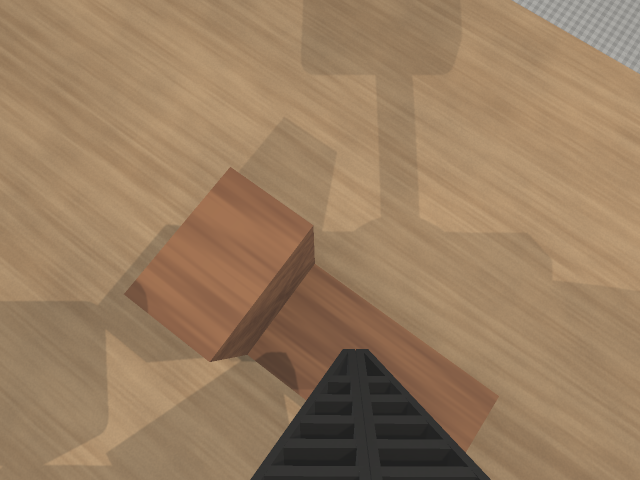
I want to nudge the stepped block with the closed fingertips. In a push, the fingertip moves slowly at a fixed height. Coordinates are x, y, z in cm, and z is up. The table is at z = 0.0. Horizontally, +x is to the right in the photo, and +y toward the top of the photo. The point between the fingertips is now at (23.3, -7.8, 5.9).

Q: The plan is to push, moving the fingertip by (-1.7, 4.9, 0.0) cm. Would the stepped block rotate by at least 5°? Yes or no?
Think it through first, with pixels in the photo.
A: The push goes from (354, 360) to (294, 190).
In the photo, it goes mostly up.
The center of mass is at (293, 316). Projected to the push's height, it's at (286, 309).
The push's line passes right of the center of mass.
Pushing up, right of the center of mass, turns it counterclockwise.
Answer: Yes

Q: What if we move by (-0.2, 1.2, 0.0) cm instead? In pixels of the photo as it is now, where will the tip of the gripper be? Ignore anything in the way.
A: (345, 315)

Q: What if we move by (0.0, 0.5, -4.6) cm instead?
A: (344, 340)

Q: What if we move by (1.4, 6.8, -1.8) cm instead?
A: (386, 157)

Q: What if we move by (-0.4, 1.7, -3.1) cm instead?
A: (334, 306)

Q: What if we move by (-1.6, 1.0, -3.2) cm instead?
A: (301, 325)

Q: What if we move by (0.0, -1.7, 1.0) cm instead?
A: (359, 437)

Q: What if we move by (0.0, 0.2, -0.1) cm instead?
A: (354, 350)
